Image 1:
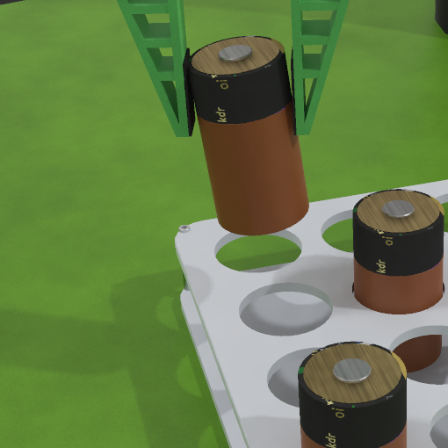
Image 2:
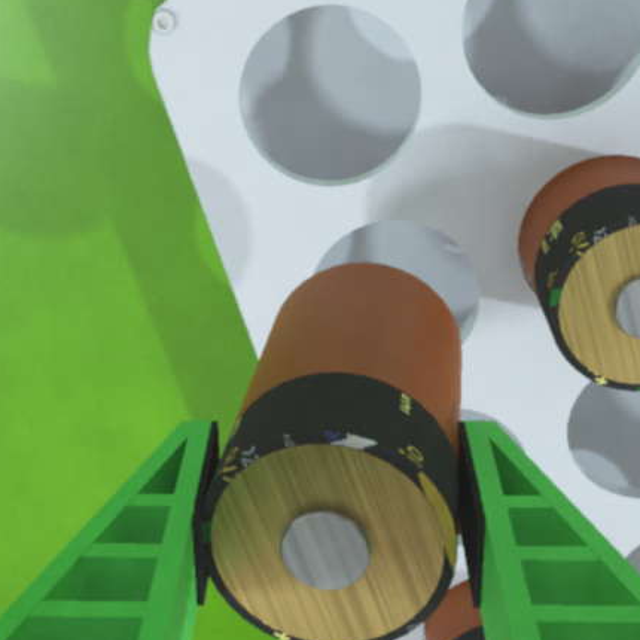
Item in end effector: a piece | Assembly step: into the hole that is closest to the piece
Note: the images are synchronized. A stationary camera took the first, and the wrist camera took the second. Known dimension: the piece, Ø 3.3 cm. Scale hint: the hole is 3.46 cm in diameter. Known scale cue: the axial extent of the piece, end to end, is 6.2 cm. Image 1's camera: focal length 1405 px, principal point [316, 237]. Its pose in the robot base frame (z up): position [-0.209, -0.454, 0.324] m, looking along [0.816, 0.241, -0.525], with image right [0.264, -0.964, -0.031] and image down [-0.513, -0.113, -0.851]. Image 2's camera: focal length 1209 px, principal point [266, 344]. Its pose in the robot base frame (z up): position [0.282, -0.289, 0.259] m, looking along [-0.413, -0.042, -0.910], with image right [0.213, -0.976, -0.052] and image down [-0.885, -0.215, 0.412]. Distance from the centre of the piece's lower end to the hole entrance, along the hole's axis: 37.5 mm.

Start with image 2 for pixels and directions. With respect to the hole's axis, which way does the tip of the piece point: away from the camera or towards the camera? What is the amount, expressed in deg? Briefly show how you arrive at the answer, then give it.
If it were straight, the piece would be seen about 25° from end-on
It's seen about 25° from end-on
Its back end leans 25 - 25 = 0°
Final answer: 0 degrees
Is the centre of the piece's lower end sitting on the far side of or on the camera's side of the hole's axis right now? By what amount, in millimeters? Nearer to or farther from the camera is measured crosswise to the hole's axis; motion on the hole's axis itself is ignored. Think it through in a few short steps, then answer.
Image 2: tip at [365, 351], hole at [393, 301]
Image 1: tip at [263, 212], hole at [285, 308]
Let g be the gap along the axis, d the offset away from image 2's camera, and s the offset to the right in image 2
s ≈ -6.0 mm
In image 2 it looks 8.0 mm out along the axis: 0.38 g + 0.92 d + 0.03 s = 8.0
In image 1 it looks 34.6 mm out along the axis: 0.82 g - 0.57 d + 0.01 s = 34.6
Solving: g = 37.6 mm, d = -6.7 mm
Final answer: Camera's side, 6.7 mm
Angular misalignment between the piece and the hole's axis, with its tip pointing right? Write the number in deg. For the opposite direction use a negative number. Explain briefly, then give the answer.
Tip at [365, 351]
50 mm back along its center line: [334, 502]
If it were straight, that would be at [373, 506]
The difference has a component of 38.0 px left
At about 7.43 px/mm, that's 38.0 / 7.43 = 5.1 mm
Its back end leans asin(5.1 / 50) = 6° that way, so its tip points right
Final answer: 6
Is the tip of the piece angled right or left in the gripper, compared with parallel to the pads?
Right
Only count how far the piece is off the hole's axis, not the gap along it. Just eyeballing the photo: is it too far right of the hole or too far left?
It's too far left.
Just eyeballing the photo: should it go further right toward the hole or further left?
It should go further right.
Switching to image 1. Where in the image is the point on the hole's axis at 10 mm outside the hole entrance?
[284, 285]
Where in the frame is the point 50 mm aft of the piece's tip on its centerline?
[240, 85]
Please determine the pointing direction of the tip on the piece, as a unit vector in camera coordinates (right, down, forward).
[0.13, 0.85, 0.51]
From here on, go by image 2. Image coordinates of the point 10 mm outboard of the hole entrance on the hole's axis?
[395, 320]
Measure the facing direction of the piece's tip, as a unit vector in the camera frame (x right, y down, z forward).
[0.16, -0.40, 0.90]
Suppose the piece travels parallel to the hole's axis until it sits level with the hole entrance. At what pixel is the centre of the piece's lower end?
[360, 273]
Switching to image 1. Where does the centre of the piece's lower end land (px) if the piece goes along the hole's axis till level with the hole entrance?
[268, 299]
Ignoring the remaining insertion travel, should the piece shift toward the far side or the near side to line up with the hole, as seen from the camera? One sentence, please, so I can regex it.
It should shift toward the near side.
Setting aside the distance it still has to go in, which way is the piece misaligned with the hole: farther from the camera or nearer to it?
Farther
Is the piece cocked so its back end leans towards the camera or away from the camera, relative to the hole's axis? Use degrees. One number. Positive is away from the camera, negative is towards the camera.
1
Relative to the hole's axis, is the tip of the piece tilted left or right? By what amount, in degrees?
Right, 6 degrees
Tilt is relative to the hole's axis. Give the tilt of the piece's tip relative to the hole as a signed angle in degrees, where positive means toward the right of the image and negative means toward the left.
+6°
